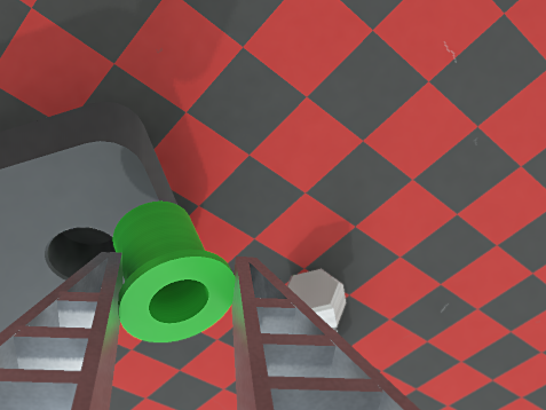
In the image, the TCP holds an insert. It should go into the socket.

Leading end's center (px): (152, 233)
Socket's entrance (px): (85, 257)
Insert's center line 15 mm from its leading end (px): (171, 281)
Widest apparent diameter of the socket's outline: 75 px
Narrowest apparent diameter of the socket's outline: 53 px
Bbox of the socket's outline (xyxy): [47, 229, 122, 282]
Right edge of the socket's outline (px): (122, 258)
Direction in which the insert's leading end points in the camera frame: [-0.30, -0.65, 0.70]
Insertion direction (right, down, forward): [-0.06, -0.67, 0.74]
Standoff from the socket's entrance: 8.7 mm
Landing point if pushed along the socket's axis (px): (152, 208)
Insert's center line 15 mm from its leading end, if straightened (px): (153, 283)
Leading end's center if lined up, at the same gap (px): (82, 282)
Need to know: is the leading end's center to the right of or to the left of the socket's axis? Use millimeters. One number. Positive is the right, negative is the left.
15.0
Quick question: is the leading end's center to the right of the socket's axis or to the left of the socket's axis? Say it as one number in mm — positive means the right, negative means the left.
15.0
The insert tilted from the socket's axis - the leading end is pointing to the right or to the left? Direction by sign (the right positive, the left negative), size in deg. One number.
-13.9
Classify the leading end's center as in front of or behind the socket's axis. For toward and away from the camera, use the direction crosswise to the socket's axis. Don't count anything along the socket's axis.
In front
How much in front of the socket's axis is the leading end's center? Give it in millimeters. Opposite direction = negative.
16.3
